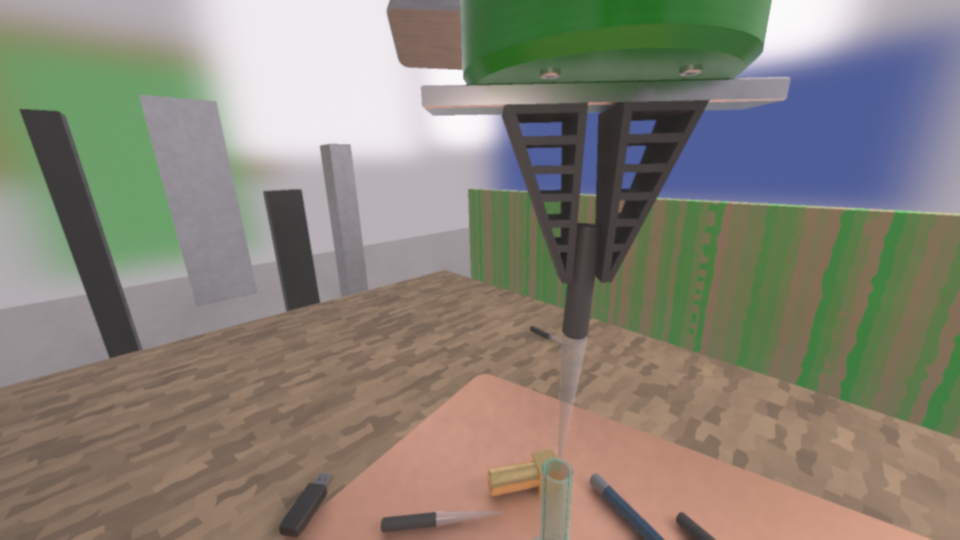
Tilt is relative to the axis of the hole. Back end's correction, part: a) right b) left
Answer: b
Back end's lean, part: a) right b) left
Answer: a
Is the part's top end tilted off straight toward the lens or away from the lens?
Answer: Away from the lens, 7.0 degrees.
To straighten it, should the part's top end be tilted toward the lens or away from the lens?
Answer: Toward the lens, 7.0 degrees.
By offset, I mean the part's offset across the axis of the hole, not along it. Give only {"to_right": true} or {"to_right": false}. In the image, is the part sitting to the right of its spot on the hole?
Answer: {"to_right": true}
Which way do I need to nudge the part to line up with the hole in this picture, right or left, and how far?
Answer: Left, 1 mm
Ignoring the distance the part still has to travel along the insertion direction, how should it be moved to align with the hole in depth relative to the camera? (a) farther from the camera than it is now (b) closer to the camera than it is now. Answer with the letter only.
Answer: a
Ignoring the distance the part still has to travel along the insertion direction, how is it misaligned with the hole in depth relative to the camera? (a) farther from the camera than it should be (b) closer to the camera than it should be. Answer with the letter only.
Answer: b
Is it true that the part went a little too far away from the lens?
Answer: No
